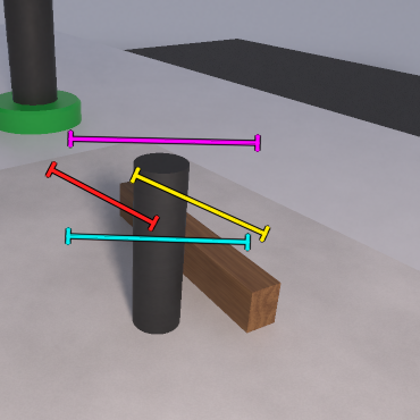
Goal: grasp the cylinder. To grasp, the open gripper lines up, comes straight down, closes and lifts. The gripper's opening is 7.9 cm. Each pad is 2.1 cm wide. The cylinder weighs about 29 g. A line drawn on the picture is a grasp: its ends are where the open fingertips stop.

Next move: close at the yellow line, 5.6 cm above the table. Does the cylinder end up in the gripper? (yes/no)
no
